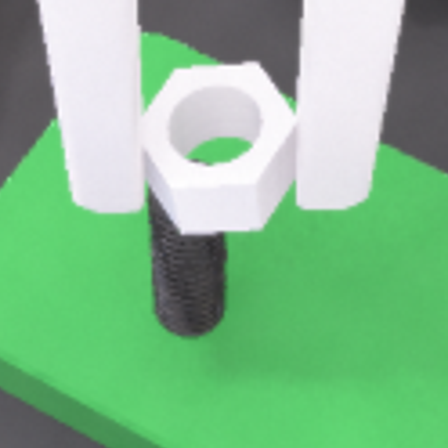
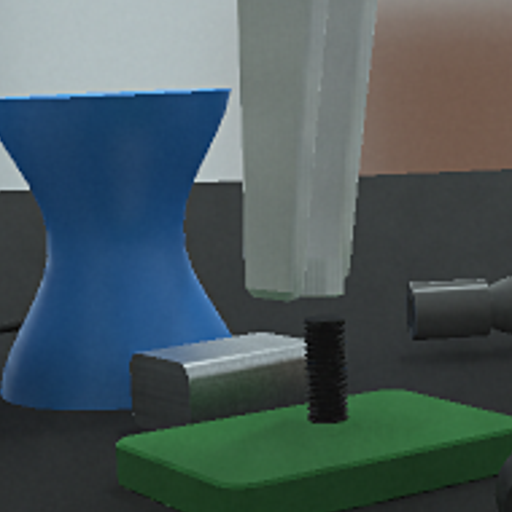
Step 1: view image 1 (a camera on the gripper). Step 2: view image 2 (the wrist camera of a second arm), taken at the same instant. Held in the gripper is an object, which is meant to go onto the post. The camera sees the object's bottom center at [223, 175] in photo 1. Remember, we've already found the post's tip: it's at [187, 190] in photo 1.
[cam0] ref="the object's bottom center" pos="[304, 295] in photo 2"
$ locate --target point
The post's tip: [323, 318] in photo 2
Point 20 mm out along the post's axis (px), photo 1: [183, 32]
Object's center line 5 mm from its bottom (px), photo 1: [217, 138]
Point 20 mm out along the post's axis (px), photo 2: [319, 211]
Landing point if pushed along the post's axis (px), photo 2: [305, 320]
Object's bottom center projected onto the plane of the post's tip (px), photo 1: [222, 208]
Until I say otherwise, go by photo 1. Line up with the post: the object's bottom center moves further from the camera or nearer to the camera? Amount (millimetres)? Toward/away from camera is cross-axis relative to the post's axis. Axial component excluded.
Further, 2.2 mm
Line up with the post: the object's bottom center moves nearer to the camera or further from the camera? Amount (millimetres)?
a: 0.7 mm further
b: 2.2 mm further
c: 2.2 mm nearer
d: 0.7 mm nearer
b
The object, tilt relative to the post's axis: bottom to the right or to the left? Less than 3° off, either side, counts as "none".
Right
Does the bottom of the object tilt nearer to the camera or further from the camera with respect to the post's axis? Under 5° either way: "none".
none
